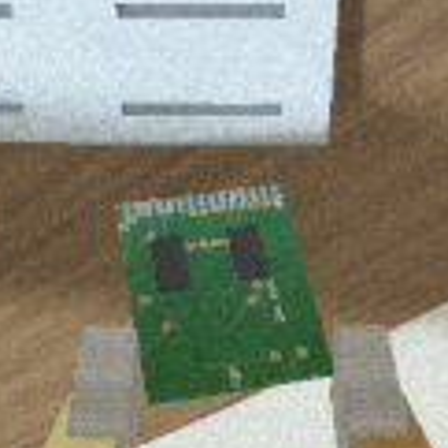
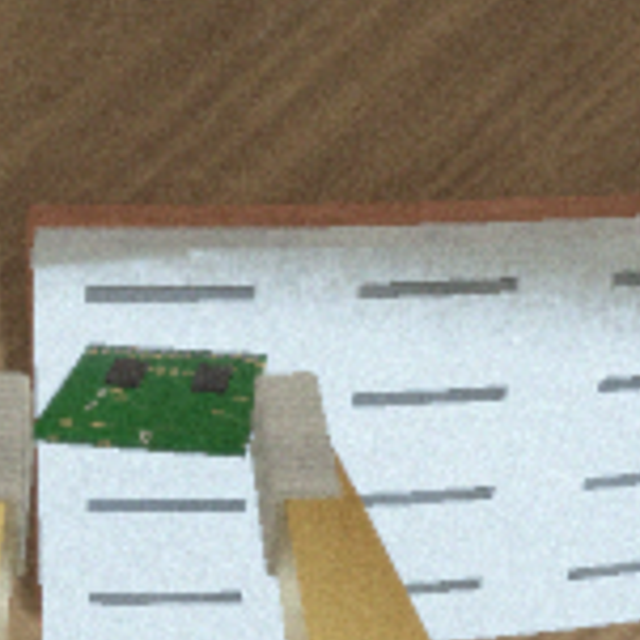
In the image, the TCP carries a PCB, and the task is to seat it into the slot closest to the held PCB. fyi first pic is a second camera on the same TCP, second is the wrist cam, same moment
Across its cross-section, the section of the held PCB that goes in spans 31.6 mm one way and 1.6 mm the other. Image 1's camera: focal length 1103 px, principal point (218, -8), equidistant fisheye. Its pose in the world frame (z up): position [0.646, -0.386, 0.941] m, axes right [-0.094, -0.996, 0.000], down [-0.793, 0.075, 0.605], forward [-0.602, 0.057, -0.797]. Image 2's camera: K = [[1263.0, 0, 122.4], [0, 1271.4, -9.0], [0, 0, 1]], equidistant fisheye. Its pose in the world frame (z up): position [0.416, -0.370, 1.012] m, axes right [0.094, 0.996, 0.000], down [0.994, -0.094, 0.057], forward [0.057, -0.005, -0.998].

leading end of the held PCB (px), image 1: (198, 196)
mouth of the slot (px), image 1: (201, 109)
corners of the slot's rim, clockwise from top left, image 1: (121, 103), (281, 103), (280, 115), (122, 115)
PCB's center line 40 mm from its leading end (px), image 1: (239, 374)
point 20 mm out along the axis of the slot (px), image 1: (200, 173)
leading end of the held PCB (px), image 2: (177, 353)
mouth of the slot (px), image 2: (170, 294)
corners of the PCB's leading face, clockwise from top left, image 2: (89, 342), (267, 353), (267, 362), (89, 351)
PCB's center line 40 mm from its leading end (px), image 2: (139, 438)
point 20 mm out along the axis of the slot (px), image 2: (174, 335)
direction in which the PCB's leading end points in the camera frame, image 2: [0.18, -0.04, 0.98]
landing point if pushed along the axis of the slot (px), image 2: (172, 295)
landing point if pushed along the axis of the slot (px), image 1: (200, 108)

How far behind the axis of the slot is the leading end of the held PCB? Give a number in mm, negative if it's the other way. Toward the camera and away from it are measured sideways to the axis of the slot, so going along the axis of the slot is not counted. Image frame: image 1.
-0.3

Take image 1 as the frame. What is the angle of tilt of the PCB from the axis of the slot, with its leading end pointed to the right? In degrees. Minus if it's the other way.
-11

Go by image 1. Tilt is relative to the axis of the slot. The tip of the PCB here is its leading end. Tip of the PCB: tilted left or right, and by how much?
Left by 11°

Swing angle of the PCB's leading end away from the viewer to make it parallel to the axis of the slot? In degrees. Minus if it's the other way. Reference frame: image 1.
6

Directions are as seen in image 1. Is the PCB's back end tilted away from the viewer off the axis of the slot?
yes
